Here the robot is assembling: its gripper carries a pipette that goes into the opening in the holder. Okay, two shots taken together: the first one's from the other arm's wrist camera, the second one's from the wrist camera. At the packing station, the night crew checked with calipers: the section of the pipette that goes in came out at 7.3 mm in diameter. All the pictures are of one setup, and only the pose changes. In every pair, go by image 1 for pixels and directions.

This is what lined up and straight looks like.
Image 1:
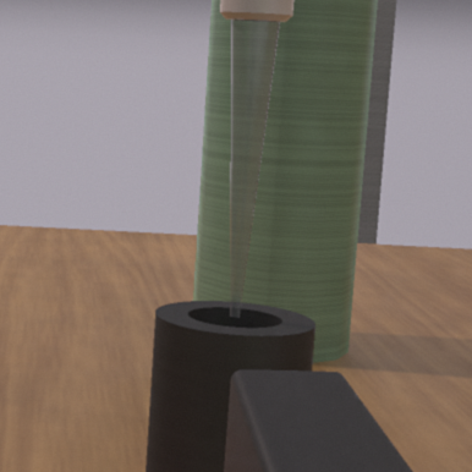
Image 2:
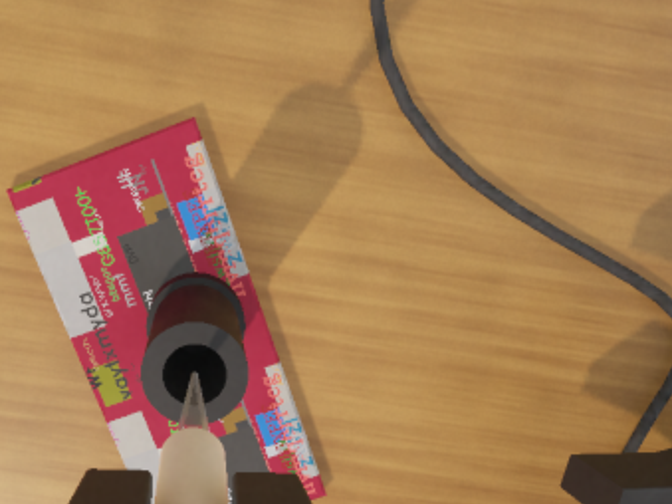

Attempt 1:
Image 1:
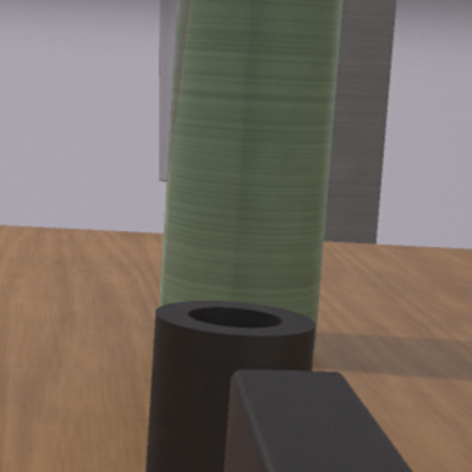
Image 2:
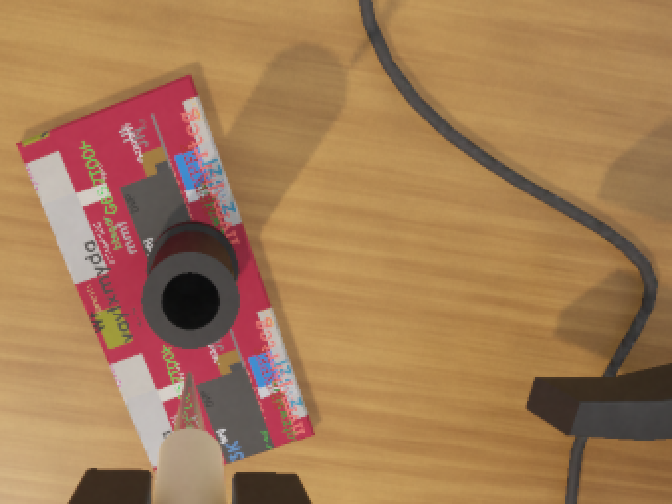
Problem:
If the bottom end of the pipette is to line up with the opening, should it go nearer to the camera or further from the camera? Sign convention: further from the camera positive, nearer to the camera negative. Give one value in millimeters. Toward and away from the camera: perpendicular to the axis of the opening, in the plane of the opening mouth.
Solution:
3.6
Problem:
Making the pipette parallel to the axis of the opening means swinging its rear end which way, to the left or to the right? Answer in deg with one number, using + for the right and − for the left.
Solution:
-0.3
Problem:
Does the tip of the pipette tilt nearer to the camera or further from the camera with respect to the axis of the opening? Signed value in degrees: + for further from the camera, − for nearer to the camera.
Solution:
0.8
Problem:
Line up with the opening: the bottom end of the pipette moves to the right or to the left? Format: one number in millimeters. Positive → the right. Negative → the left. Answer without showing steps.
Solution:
12.3
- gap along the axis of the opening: 21.1 mm

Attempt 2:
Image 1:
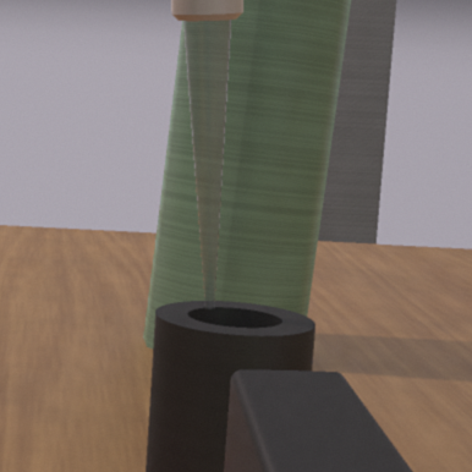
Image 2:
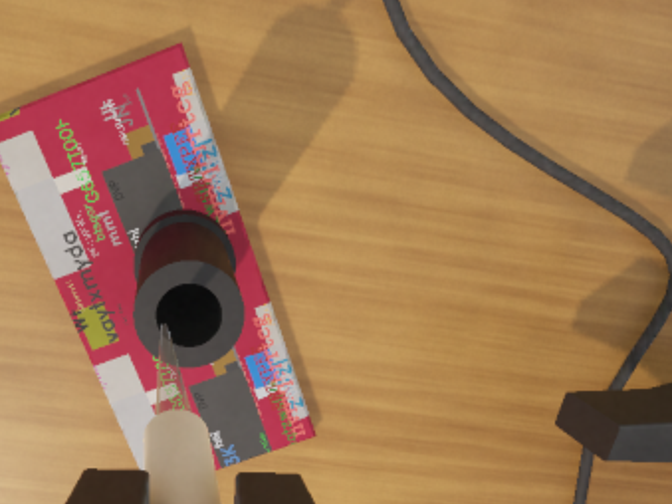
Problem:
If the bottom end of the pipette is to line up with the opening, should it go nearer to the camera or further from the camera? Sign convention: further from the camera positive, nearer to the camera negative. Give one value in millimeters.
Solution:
-4.6
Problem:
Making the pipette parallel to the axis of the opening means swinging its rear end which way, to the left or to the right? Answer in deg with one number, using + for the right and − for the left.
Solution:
4.2
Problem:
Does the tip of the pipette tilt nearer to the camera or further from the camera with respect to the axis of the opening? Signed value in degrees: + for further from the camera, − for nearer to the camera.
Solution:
4.1
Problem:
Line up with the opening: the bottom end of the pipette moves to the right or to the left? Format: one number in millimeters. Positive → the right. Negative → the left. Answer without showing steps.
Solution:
4.0
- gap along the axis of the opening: 0.2 mm

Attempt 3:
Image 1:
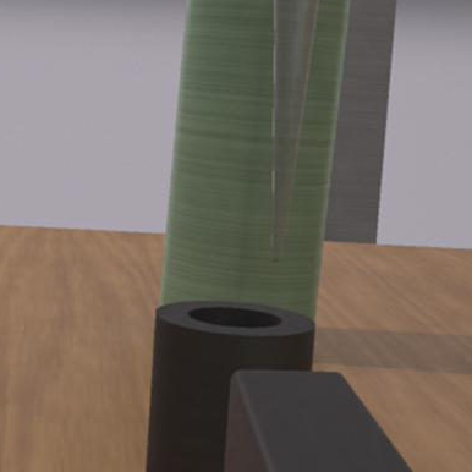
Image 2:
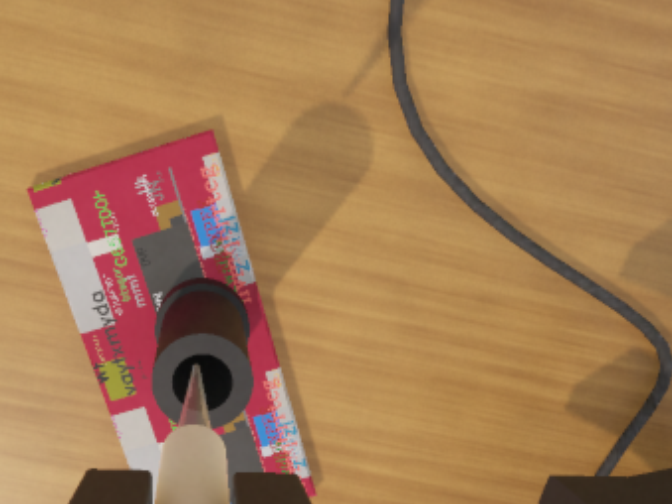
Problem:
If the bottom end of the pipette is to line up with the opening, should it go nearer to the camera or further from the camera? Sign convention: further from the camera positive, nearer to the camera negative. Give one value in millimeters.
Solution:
-3.9
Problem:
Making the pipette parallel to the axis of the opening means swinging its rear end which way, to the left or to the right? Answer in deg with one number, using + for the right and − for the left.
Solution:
-0.1
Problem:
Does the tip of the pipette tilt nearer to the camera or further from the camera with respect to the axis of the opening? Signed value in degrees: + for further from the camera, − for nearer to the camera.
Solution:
-0.2
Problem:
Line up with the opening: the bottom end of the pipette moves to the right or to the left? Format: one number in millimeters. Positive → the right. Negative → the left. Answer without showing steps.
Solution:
-5.9
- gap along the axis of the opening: 8.7 mm

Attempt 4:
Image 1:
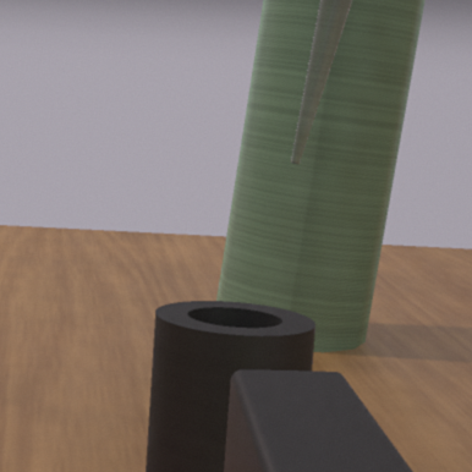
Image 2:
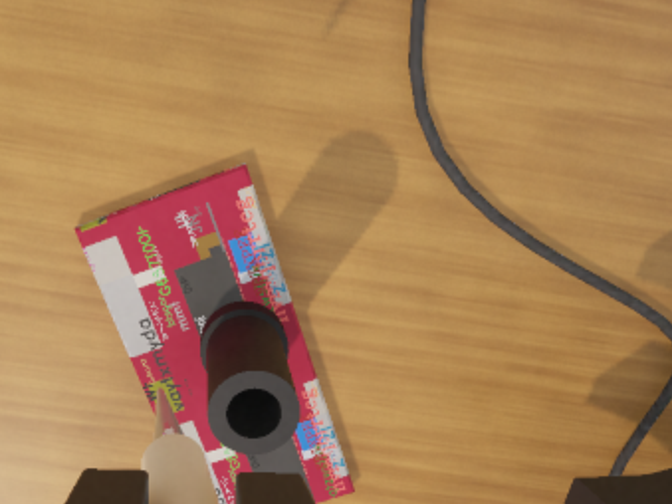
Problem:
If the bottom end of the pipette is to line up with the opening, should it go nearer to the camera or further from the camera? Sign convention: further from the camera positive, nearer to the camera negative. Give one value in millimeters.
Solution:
-27.6
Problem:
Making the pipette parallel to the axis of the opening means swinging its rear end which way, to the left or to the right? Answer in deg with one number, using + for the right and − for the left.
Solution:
-9.6
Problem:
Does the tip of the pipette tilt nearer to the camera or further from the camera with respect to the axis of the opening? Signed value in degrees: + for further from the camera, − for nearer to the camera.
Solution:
3.0
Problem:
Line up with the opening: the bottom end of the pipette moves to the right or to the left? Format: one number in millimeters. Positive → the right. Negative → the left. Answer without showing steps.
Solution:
-7.9
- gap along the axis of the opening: 22.5 mm

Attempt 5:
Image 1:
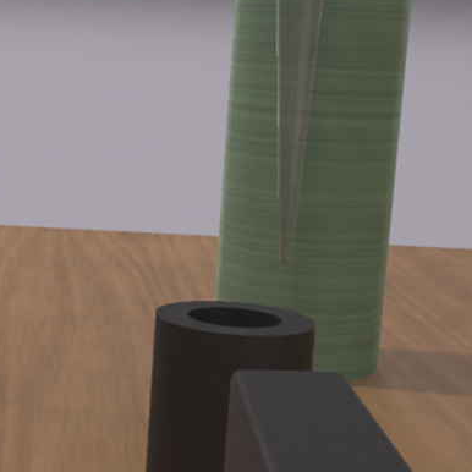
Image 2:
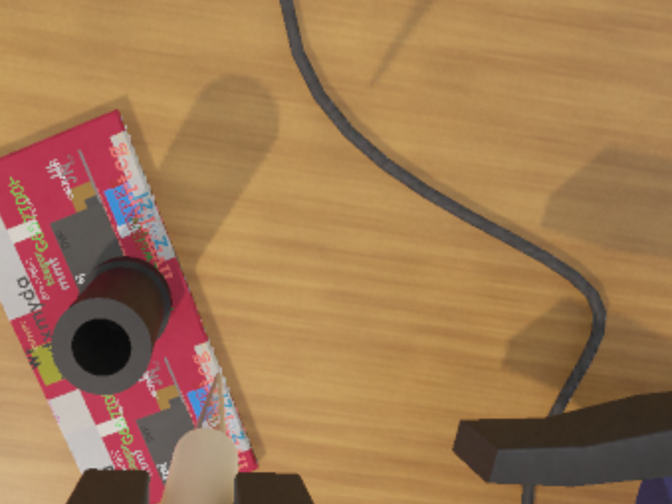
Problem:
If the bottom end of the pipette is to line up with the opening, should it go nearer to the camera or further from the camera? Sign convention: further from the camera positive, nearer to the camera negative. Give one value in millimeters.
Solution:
28.2
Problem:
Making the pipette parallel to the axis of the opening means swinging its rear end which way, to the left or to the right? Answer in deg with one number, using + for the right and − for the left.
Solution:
0.9
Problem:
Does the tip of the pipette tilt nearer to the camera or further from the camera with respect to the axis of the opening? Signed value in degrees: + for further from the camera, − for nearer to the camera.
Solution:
-2.8
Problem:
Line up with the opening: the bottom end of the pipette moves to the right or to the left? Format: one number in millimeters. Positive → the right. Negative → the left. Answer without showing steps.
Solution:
-6.5
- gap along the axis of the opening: 14.0 mm
